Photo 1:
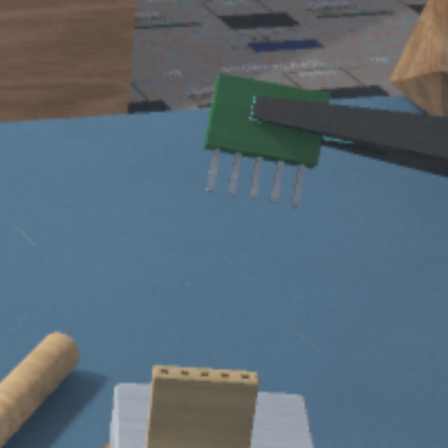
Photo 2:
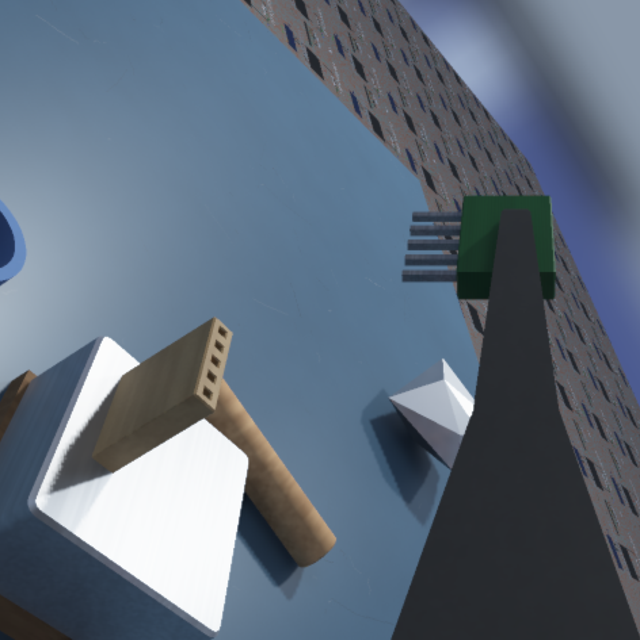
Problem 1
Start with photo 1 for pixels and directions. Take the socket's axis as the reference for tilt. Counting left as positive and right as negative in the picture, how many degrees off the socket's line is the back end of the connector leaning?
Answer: -3°

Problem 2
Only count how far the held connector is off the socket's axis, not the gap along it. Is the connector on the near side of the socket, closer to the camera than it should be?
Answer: Yes

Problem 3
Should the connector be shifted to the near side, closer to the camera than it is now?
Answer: No

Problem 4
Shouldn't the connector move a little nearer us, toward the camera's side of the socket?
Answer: No

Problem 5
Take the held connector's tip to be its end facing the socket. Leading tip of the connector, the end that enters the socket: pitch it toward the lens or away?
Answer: Away

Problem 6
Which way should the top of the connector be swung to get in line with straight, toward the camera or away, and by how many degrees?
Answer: Toward the camera, 33°

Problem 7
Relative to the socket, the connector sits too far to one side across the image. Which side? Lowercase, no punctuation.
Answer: right

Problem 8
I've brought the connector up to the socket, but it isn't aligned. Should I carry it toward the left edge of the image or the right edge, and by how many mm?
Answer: The left edge, 5.9 mm
